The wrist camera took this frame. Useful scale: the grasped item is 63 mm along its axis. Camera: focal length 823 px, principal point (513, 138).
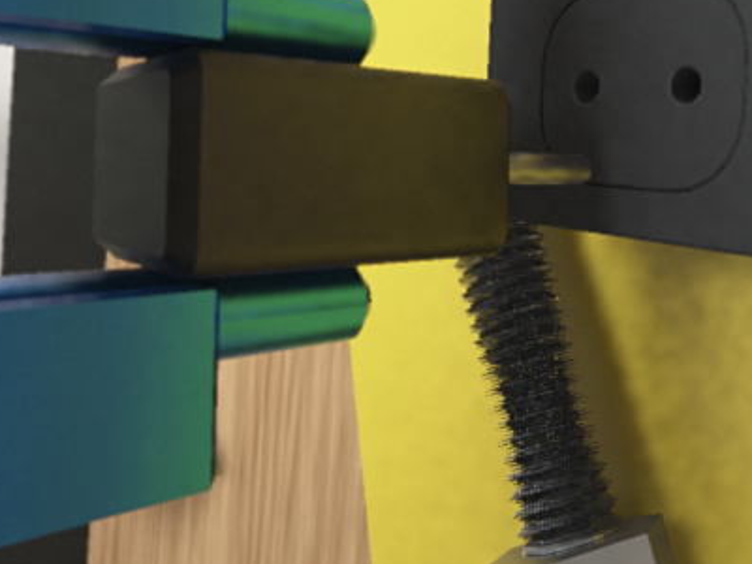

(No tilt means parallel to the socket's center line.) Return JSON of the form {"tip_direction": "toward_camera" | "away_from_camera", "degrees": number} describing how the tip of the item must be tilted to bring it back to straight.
{"tip_direction": "away_from_camera", "degrees": 2}
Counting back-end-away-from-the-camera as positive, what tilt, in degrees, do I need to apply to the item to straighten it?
-2 degrees
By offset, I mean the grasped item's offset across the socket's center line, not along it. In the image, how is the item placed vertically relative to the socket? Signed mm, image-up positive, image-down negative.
-14 mm
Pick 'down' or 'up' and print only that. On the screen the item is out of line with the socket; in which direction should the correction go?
up
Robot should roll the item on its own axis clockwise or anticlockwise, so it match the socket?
clockwise
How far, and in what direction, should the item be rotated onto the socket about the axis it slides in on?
3 degrees clockwise
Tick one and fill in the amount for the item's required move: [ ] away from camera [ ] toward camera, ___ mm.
Toward camera, 15 mm
